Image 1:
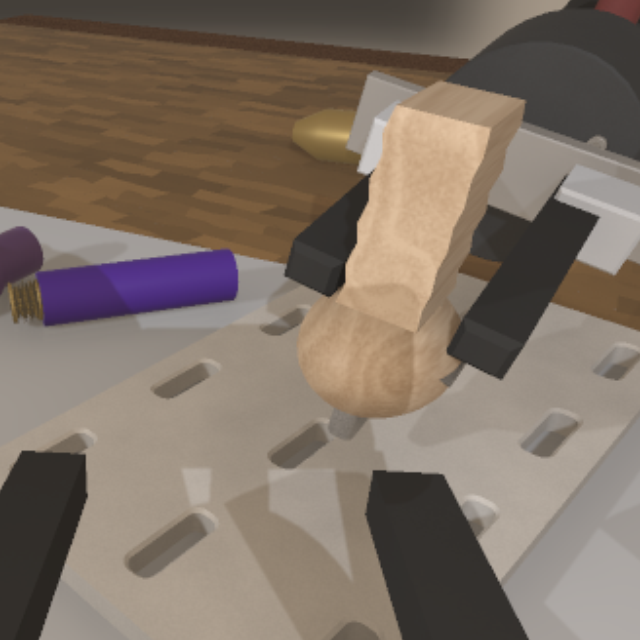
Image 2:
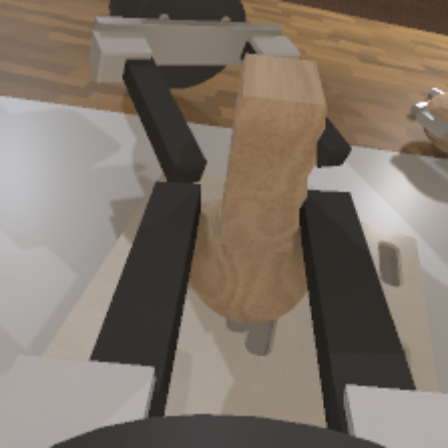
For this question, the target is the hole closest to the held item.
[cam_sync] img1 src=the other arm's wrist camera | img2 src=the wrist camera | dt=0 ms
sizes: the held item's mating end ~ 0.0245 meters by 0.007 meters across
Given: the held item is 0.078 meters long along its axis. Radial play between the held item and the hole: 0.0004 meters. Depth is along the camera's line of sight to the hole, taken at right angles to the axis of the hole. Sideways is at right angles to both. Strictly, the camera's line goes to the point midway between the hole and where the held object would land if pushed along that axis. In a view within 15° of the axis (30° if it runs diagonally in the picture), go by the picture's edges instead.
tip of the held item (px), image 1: [355, 414]
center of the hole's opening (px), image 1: [305, 442]
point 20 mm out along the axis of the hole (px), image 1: [315, 383]
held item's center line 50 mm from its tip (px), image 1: [415, 239]
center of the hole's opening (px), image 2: [262, 322]
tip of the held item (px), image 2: [238, 302]
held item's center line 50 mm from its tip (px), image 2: [263, 175]
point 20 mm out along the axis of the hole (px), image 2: [278, 283]
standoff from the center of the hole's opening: 0.0119 m
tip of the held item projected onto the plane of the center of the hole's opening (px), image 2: [230, 325]
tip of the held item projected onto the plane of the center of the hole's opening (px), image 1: [348, 449]
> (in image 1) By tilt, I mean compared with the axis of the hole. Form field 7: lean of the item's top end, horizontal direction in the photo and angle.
Right, 5°
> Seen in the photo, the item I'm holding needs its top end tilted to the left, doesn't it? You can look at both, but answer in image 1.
Yes
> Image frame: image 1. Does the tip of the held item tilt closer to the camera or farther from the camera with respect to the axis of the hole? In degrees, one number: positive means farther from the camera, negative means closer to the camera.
1
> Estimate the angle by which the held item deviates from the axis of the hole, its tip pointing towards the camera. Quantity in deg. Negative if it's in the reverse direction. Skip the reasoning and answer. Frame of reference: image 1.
-1
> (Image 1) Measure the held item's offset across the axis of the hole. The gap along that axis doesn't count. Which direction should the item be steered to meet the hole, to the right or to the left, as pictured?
It should be steered to the left.
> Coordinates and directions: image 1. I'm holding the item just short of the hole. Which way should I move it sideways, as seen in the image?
Left.
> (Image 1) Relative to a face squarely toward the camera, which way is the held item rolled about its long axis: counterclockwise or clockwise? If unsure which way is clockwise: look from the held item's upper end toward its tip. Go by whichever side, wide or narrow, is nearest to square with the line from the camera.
clockwise
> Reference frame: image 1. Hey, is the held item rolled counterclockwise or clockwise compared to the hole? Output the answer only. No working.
counterclockwise
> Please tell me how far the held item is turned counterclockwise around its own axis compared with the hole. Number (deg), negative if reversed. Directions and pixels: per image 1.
10
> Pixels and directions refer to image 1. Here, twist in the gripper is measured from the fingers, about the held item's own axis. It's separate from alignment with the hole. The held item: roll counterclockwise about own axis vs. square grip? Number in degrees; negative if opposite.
0
